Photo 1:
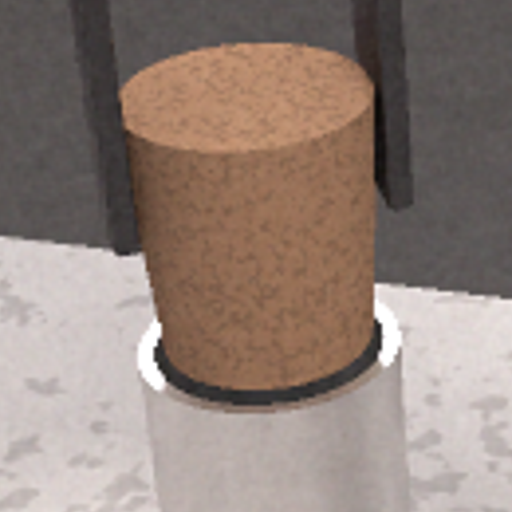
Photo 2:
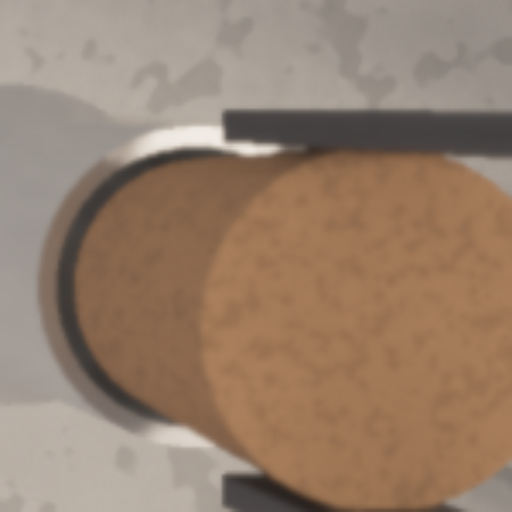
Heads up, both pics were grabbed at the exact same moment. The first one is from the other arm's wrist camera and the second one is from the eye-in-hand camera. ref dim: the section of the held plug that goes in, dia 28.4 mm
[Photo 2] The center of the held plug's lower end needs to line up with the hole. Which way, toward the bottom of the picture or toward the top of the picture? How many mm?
0.0 mm
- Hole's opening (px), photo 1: (269, 343)
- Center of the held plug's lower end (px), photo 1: (269, 334)
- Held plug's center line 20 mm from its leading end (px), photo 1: (254, 191)
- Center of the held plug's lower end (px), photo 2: (203, 288)
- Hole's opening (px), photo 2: (197, 287)
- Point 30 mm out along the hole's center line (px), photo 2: (356, 323)
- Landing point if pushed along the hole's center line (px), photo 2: (197, 286)
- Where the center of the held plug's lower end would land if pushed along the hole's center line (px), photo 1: (269, 343)
